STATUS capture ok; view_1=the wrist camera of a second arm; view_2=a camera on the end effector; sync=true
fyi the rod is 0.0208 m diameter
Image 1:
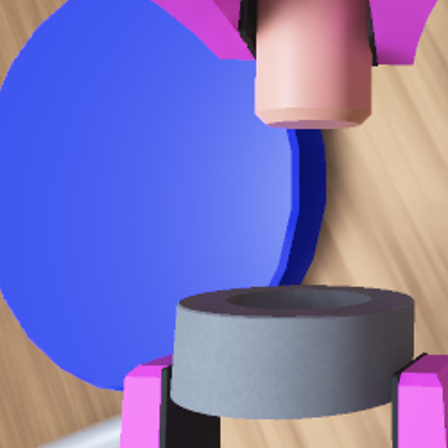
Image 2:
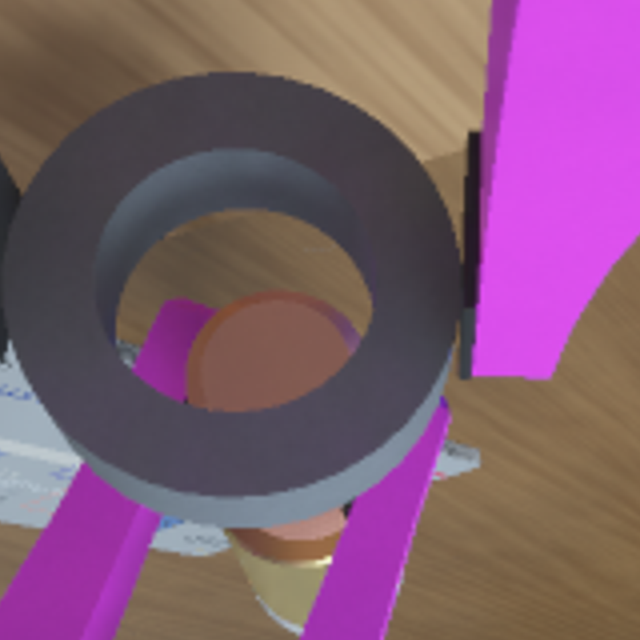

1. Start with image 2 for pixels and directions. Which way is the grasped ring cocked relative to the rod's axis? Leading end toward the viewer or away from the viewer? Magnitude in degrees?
away, 1.5°
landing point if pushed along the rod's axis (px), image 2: (273, 414)
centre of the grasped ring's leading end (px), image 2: (247, 327)
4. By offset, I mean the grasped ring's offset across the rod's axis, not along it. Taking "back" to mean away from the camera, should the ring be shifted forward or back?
back
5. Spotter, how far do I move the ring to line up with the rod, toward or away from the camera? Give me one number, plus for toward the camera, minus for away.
-4.9 mm
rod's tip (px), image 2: (276, 370)
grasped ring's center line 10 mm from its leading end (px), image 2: (240, 292)
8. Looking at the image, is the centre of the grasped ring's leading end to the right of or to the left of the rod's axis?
left
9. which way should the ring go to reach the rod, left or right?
right
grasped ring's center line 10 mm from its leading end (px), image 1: (297, 360)
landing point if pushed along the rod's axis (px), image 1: (301, 122)
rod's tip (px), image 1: (314, 125)
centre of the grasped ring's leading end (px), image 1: (300, 298)
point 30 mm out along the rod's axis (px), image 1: (313, 295)
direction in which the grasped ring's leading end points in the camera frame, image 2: [-0.15, 0.24, 0.96]
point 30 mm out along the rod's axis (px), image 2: (251, 275)
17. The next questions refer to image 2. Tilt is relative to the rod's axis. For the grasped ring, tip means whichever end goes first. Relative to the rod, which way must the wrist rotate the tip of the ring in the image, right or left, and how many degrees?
Right, 1.7 degrees
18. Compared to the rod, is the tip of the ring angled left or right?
Left.
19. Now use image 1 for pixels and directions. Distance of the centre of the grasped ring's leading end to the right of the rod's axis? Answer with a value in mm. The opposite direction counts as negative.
-2.2
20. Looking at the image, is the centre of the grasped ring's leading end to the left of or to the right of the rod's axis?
left
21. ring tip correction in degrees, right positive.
-2.2
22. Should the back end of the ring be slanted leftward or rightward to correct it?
It should be slanted rightward.
